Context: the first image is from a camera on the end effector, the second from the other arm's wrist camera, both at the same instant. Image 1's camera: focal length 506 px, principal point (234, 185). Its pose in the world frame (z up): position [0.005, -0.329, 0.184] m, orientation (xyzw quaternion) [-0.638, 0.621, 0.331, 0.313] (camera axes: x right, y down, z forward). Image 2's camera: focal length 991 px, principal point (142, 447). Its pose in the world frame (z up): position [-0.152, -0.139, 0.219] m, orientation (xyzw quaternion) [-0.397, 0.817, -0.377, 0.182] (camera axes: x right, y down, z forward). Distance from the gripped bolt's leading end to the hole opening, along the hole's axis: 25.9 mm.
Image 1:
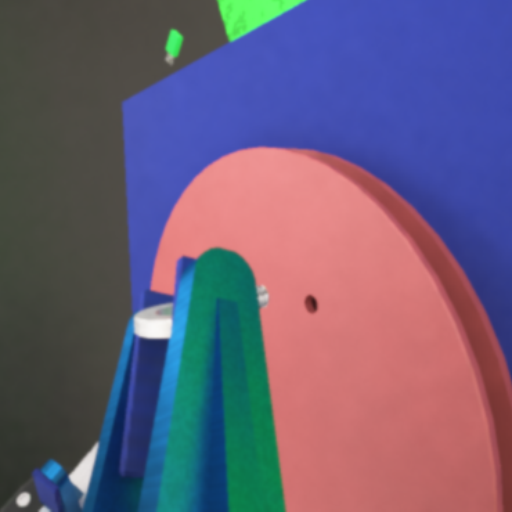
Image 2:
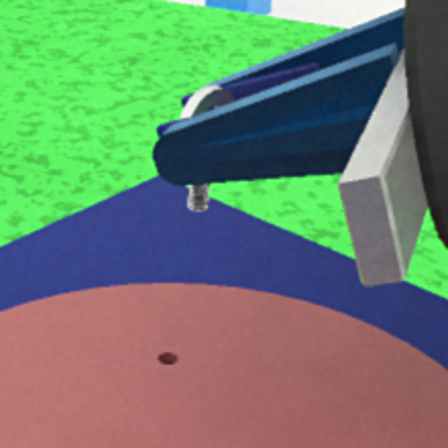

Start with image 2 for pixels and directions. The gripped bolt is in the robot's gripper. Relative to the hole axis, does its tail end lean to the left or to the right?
Right
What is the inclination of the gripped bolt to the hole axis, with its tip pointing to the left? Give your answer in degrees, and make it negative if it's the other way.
3.3
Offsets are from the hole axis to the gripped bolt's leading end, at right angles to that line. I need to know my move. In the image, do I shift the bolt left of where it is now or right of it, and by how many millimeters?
Left of it, 5.0 mm
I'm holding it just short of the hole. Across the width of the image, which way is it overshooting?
To the right.
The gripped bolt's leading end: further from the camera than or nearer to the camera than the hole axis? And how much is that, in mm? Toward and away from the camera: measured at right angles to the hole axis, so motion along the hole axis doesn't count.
Further, 15.6 mm
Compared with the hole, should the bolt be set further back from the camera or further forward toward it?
Further forward
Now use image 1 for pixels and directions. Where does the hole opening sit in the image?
(311, 304)
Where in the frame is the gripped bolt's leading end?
(262, 296)
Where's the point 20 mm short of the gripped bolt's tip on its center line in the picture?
(163, 321)
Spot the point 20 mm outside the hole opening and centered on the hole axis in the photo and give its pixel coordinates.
(241, 318)
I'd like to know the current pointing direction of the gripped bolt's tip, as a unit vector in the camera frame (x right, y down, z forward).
[0.79, -0.06, 0.61]
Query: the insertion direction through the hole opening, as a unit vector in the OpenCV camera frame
[0.81, -0.01, 0.59]
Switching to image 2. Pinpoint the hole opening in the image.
(168, 358)
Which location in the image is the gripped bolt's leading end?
(197, 207)
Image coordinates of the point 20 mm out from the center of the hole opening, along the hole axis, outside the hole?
(169, 272)
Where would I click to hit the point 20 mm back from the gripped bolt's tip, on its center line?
(207, 109)
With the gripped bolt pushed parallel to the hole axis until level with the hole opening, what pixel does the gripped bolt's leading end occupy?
(193, 317)
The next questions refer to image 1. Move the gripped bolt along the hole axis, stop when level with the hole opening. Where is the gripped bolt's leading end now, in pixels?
(359, 278)
